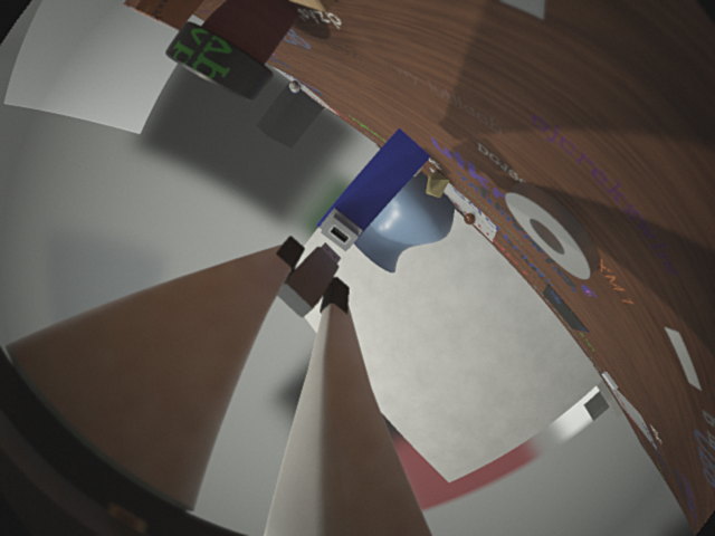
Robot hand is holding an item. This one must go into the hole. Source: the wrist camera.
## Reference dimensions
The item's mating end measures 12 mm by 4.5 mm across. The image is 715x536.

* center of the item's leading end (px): (330, 252)
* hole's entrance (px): (339, 234)
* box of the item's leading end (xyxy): [320, 241, 341, 262]
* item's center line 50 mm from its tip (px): (296, 297)
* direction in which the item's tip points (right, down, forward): [0.14, -0.38, 0.92]
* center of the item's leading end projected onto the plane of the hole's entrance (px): (336, 234)

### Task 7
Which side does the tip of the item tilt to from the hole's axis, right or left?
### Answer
right

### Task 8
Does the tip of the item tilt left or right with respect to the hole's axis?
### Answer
right

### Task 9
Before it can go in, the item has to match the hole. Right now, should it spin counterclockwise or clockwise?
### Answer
counterclockwise

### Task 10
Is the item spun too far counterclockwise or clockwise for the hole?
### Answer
Clockwise
